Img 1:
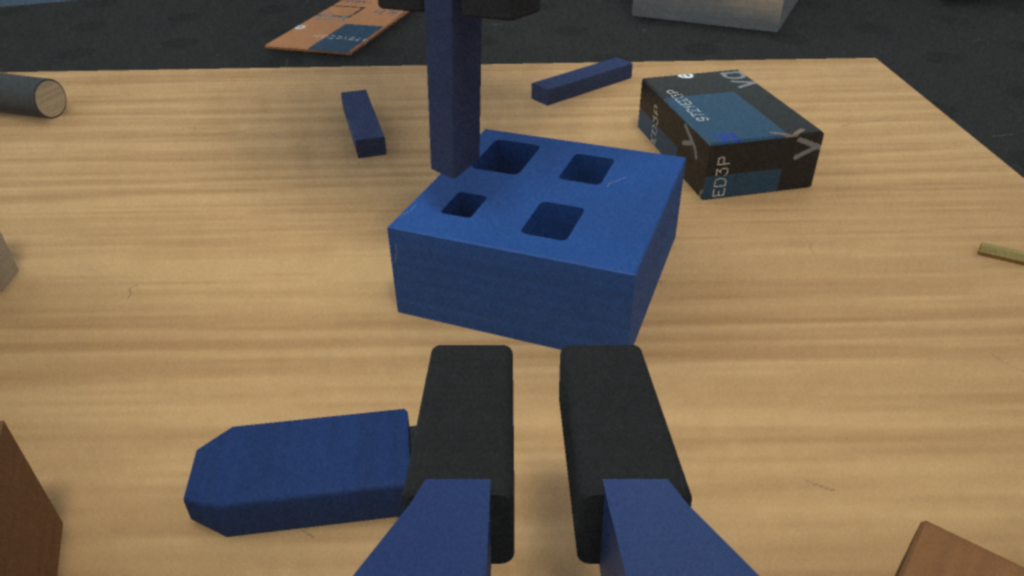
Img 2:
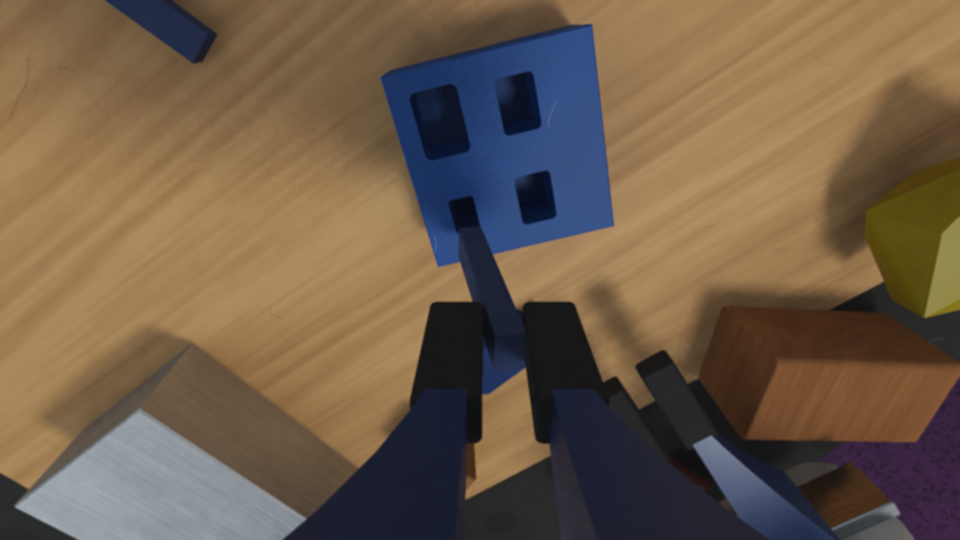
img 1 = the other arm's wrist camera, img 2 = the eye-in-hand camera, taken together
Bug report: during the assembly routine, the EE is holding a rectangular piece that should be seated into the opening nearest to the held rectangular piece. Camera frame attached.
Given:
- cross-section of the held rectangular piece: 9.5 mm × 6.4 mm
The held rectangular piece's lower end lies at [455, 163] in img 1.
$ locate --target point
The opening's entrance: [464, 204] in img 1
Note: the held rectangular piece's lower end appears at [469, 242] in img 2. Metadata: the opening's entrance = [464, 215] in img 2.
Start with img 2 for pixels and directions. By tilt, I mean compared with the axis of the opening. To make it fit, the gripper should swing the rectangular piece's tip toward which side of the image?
Right
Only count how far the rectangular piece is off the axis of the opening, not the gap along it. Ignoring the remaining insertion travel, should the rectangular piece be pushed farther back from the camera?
No.
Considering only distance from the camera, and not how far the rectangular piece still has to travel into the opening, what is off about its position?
It is too far from the camera
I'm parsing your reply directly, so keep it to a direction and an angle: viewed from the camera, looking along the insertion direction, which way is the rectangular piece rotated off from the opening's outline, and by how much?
clockwise 13°
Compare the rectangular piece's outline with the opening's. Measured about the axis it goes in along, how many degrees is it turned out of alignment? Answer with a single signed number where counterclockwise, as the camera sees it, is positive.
-13 degrees
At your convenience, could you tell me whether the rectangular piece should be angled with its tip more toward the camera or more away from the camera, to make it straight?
Away
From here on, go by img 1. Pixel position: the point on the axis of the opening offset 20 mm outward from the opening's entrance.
[459, 121]
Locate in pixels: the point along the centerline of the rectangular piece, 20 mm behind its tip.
[454, 78]
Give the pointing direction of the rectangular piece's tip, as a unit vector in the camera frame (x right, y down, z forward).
[-0.04, 0.70, 0.71]
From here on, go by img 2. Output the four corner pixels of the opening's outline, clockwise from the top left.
[447, 201], [472, 195], [481, 228], [456, 234]
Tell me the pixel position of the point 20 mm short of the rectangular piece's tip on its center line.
[484, 283]
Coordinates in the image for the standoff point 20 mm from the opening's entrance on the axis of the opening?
[466, 242]
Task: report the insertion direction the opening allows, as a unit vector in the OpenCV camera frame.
[-0.07, -0.45, 0.89]
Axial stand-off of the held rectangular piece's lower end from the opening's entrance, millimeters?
12.0 mm
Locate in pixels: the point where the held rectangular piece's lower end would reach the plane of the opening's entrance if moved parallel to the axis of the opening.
[468, 226]
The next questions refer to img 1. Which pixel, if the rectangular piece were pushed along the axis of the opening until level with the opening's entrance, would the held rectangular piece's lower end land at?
[458, 212]
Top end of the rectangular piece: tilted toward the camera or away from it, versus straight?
Toward
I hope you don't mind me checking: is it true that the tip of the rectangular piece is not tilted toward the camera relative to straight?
Yes
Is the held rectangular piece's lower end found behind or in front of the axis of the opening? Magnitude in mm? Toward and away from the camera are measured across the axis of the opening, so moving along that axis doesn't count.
3.5 mm in front
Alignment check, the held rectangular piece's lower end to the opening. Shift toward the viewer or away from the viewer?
away
